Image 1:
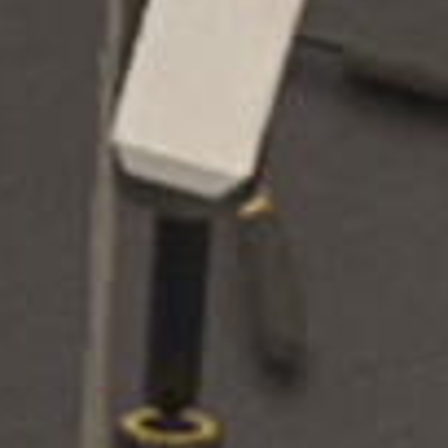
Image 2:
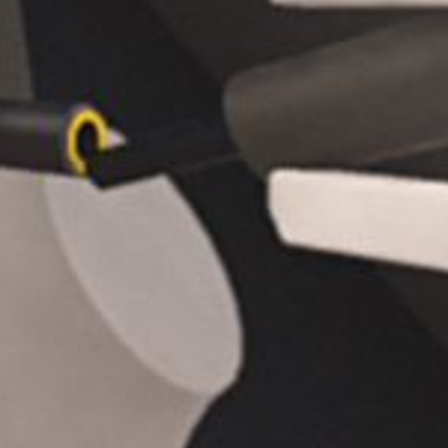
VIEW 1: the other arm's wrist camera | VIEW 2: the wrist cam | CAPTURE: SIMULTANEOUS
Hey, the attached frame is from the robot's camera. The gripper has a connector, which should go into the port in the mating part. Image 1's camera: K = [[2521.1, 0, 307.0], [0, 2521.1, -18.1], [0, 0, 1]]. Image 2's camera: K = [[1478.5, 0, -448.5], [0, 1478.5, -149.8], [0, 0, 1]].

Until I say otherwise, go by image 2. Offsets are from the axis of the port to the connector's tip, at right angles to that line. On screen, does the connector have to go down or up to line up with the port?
Up
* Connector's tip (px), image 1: (170, 403)
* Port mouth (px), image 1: (169, 425)
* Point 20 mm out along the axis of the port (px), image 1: (191, 134)
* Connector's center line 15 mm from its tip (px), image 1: (183, 217)
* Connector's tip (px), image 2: (93, 172)
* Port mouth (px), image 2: (87, 141)
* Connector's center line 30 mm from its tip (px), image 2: (389, 92)
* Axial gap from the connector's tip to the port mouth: 1 mm
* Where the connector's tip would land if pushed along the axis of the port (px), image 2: (87, 171)
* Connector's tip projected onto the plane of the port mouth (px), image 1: (169, 412)
